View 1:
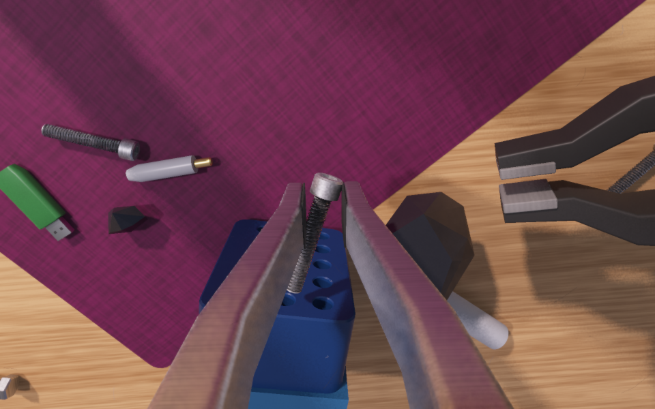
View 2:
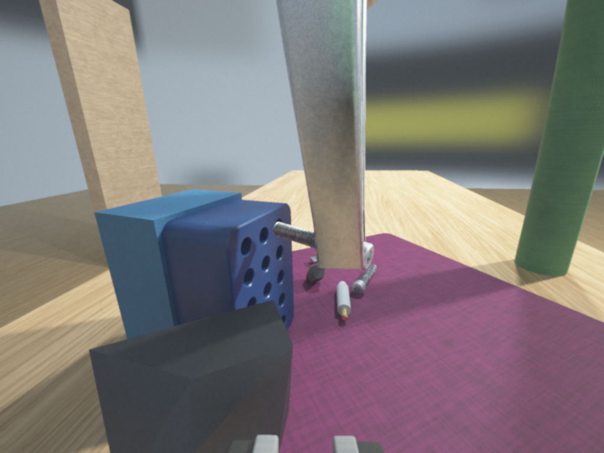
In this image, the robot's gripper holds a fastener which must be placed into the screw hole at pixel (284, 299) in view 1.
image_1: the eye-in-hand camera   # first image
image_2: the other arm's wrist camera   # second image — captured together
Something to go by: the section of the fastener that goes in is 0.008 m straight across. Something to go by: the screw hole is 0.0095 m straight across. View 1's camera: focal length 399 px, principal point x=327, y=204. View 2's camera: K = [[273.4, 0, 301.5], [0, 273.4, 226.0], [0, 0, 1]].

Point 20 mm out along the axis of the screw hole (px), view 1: x=289, y=261
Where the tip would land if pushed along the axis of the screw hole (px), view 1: x=290, y=308
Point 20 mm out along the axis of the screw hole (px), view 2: x=295, y=240

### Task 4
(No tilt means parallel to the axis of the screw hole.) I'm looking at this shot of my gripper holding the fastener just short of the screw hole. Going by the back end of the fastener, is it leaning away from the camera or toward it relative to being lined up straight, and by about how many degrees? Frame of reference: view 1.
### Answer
Away from the camera, 5°

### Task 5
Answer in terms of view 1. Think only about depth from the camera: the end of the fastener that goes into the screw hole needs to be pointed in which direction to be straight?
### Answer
Away from the camera
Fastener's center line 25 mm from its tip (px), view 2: x=316, y=240

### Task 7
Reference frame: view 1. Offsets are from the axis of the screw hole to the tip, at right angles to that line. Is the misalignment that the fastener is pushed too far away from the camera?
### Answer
No

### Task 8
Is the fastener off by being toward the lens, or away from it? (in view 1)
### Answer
Toward the lens, 6.5 mm.
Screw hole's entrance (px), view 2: x=264, y=235
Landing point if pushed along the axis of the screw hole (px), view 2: x=260, y=226
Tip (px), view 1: x=292, y=289
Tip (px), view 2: x=276, y=228

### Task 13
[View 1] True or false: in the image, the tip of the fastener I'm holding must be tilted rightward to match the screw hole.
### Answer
True

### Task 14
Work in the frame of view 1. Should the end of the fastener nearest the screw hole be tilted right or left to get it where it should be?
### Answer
right
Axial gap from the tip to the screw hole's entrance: 10.2 mm

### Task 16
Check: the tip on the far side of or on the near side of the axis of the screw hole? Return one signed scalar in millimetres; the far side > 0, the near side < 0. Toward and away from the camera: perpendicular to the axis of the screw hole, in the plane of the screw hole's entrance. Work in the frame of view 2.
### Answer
-5.3

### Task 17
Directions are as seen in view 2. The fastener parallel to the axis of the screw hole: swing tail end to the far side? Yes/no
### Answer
Yes

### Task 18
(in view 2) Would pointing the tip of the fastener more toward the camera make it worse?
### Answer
No
